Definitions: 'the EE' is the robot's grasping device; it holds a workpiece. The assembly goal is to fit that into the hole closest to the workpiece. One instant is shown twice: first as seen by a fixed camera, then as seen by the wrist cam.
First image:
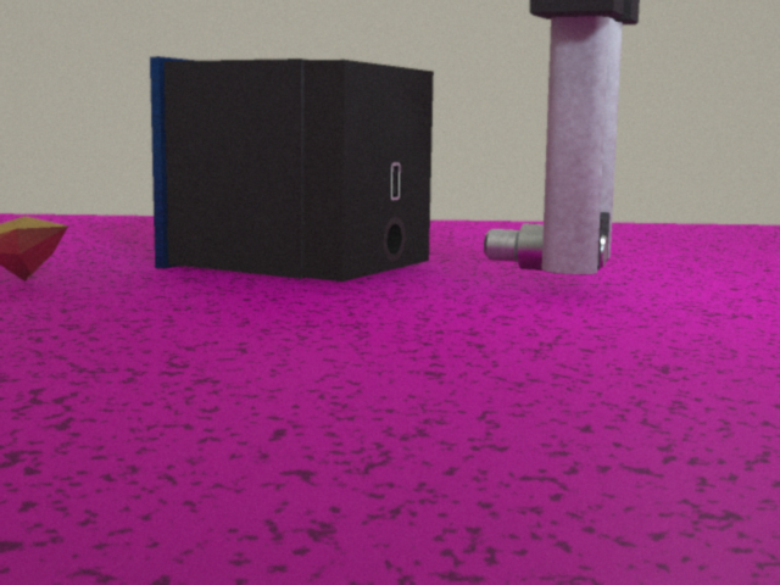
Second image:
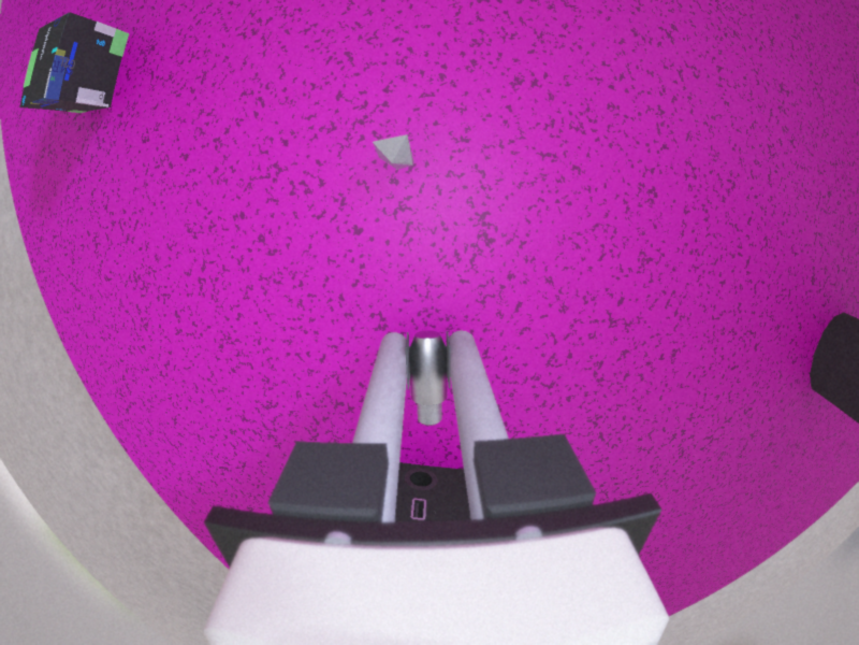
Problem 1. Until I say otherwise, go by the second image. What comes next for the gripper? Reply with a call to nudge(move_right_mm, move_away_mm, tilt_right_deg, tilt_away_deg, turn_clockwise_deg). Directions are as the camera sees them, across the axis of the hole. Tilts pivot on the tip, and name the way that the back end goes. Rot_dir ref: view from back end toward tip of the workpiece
nudge(0.0, 0.9, 8, 0, 0)
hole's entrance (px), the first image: [394, 239]
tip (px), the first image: [486, 244]
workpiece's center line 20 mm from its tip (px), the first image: [538, 247]
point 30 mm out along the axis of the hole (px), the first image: [463, 244]
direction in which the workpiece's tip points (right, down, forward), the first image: [-0.94, -0.08, 0.33]
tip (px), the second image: [429, 420]
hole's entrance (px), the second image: [421, 478]
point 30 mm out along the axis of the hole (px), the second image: [427, 435]
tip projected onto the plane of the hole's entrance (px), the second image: [420, 480]
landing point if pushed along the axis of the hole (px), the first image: [394, 236]
